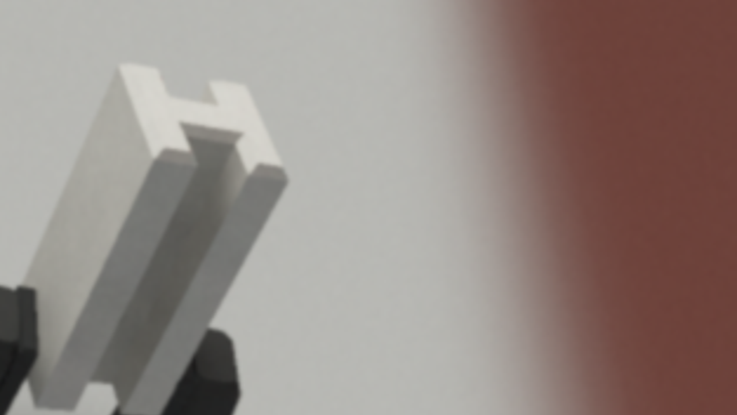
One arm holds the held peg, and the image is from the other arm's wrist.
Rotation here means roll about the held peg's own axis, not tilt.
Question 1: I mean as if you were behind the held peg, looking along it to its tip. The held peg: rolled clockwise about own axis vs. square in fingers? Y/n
Yes

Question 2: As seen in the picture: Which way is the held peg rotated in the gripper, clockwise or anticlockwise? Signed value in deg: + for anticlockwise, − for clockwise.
+7
